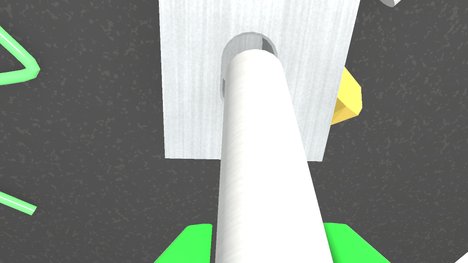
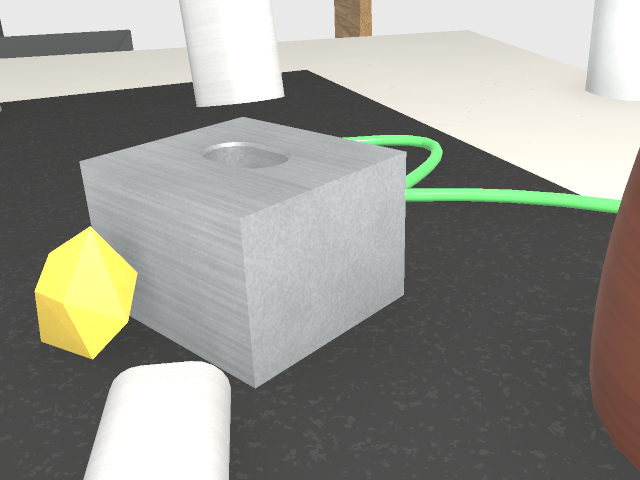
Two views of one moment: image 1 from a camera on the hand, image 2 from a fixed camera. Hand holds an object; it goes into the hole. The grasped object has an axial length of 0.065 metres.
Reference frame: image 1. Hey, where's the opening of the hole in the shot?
(248, 76)

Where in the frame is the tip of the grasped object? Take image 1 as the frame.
(254, 92)

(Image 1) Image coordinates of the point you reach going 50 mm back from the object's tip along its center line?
(266, 232)

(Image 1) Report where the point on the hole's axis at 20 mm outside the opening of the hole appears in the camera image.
(255, 97)

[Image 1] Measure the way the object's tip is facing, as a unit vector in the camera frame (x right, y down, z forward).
[0.01, -0.62, 0.79]

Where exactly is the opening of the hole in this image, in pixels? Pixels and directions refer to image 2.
(244, 154)

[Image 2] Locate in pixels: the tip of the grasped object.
(240, 101)

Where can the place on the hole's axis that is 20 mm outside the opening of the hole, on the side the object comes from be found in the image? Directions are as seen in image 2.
(239, 86)

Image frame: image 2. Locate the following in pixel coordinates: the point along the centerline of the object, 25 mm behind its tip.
(226, 10)

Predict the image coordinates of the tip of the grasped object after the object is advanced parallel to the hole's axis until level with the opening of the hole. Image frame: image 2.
(244, 154)

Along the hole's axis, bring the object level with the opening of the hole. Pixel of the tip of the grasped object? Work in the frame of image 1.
(248, 76)

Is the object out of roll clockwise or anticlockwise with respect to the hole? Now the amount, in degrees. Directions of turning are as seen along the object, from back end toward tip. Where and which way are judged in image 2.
Anticlockwise, 5°

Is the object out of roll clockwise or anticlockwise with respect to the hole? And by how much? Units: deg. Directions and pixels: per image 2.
Anticlockwise, 5°

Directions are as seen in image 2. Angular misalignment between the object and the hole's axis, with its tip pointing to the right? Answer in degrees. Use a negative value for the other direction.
+4

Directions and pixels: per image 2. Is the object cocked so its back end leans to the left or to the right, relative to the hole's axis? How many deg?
Left, 4°

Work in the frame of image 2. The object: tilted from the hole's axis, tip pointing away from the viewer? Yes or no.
No

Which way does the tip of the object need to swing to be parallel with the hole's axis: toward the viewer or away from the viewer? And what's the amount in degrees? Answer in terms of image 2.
Away, 10°

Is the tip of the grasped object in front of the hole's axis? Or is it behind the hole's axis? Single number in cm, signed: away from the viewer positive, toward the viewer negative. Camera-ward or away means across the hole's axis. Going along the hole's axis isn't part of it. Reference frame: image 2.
0.00

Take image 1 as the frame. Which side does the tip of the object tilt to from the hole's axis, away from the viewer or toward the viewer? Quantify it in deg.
Toward, 8°
